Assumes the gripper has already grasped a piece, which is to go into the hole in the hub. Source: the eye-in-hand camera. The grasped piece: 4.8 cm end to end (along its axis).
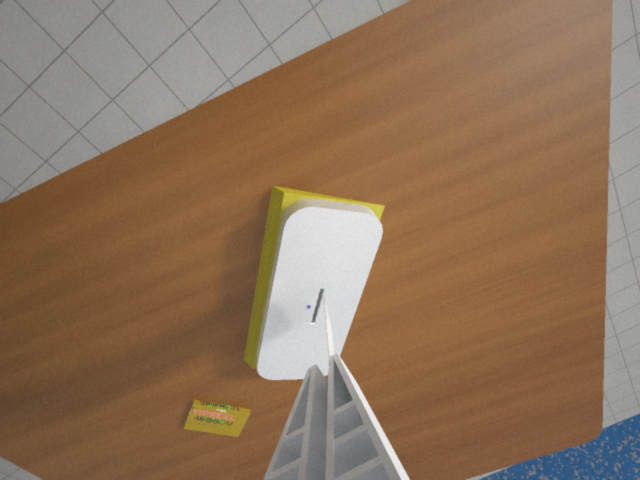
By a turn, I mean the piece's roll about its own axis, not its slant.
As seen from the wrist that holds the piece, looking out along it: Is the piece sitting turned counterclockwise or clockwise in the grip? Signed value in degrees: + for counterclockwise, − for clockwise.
-19
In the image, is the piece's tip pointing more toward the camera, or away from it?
Away
